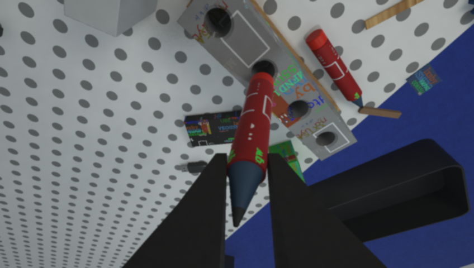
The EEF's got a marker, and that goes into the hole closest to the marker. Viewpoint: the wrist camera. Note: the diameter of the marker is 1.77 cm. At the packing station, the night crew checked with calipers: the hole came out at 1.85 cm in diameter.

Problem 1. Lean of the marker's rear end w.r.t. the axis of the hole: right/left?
Left

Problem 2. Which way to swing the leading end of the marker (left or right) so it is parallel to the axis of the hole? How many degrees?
Left, 9°

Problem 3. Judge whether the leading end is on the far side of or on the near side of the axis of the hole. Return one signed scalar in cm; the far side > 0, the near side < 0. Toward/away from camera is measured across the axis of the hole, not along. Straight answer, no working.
+0.35

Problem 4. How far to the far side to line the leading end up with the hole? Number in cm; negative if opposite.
-0.35

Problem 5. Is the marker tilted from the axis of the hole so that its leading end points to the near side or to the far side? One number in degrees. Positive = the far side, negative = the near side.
+3

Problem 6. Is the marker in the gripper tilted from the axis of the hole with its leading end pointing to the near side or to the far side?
Far side

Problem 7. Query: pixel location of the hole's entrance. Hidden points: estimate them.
(263, 73)

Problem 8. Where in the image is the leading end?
(262, 83)

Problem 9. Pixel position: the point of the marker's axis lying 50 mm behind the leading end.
(254, 121)

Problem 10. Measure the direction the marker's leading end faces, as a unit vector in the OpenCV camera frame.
[0.17, -0.62, 0.77]

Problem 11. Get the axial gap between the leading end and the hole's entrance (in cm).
0.85 cm

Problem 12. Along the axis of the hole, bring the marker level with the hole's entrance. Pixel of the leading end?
(261, 78)

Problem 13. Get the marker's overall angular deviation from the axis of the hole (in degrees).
10°
